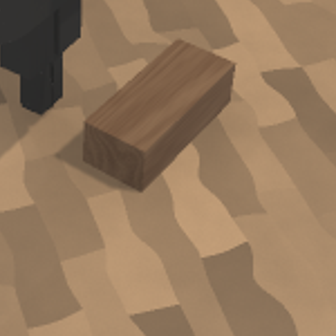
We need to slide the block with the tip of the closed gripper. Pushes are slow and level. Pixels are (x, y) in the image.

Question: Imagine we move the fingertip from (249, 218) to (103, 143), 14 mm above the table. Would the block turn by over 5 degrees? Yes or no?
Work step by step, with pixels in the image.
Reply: In the image, it goes mostly left.
The center of mass is at (160, 111). Projected to the push's height, it's at (161, 107).
The push's line passes below the center of mass.
Pushing left, below the center of mass, turns it clockwise.
Answer: Yes
